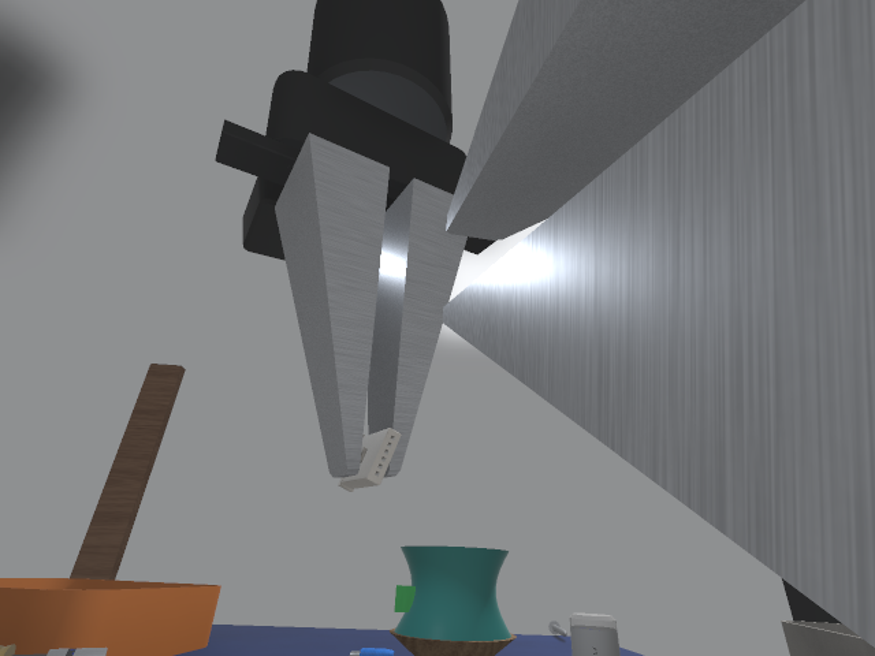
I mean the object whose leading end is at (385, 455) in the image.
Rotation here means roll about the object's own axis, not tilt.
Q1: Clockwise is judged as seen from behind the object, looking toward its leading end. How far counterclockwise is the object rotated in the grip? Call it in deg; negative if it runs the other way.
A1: 24
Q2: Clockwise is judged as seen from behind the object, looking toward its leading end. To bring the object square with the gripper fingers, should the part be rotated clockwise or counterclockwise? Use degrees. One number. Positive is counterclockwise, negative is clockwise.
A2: -24
